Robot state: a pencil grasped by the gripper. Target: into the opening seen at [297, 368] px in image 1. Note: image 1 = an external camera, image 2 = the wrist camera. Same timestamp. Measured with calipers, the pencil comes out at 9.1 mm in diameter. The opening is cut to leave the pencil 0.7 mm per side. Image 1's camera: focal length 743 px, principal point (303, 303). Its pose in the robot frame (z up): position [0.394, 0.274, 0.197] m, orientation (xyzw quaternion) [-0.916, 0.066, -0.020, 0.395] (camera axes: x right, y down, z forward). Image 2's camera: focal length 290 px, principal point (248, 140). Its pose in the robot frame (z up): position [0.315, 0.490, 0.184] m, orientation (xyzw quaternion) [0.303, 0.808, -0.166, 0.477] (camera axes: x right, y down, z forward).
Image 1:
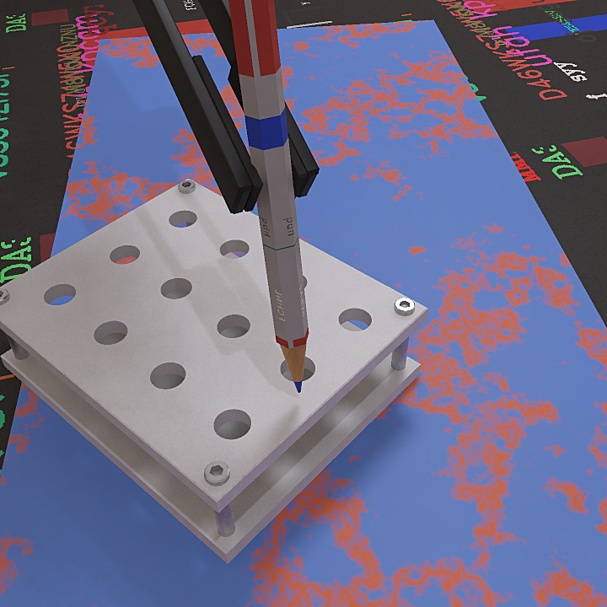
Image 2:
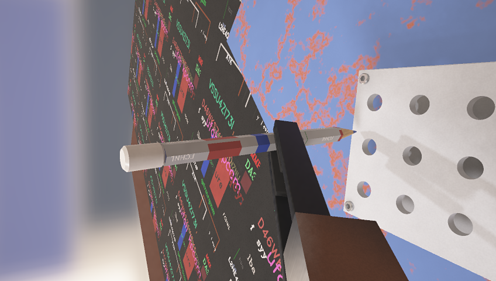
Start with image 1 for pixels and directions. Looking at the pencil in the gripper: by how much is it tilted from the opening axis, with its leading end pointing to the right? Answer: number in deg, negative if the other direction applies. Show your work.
Leading end at (299, 391)
50 mm back along its center line: (280, 239)
If it were straight, that would be at (295, 253)
The difference has a component of 14.1 px to the left
At about 4.22 px/mm, that's 14.1 / 4.22 = 3.3 mm
Its rear end leans asin(3.3 / 50) = 4° that way, so its leading end points to the right
Answer: 4
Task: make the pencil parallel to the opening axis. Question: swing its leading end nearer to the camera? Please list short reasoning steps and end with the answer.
If it were straight, the pencil would be seen about 40° from end-on
It's seen about 47° from end-on
Its rear end leans 47 - 40 = 7° further from the camera, so its leading end points nearer to the camera
Answer: No
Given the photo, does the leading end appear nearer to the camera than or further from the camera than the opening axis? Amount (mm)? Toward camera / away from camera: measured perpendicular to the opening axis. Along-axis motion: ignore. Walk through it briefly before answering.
Image 1: leading end at (299, 391), opening at (297, 368)
Image 2: leading end at (356, 131), opening at (369, 146)
Let g be the gap along the axis, d the offset away from image 1's camera, and s the offset to the right in image 1
s ≈ 0.2 mm
In image 1 it looks -6.5 mm out along the axis: 0.66 g + 0.75 d = -6.5
In image 2 it looks 6.9 mm out along the axis: 0.62 g - 0.4 d + 0.68 s = 6.9
Solving: g = 3.4 mm, d = -11.7 mm
Answer: 11.7 mm nearer
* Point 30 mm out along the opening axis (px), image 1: (295, 293)
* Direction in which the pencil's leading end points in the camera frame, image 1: [0.09, 0.80, 0.59]
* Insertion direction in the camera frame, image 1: [0.02, 0.73, 0.69]
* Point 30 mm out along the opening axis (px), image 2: (333, 148)
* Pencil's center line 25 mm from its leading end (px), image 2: (330, 134)
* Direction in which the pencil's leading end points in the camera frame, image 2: [0.80, -0.09, 0.59]
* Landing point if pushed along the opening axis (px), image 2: (359, 131)
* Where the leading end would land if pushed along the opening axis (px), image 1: (299, 399)
